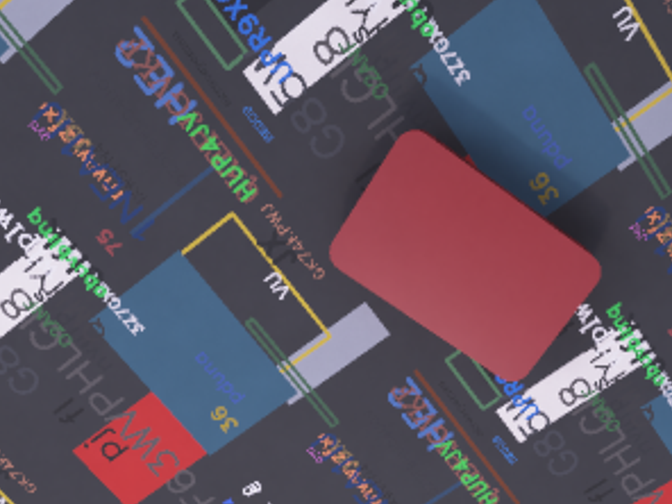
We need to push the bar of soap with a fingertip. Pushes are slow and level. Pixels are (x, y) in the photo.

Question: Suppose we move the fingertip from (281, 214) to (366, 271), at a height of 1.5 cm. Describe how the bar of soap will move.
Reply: It slides, and turns counterclockwise by about 10° (seen from above).
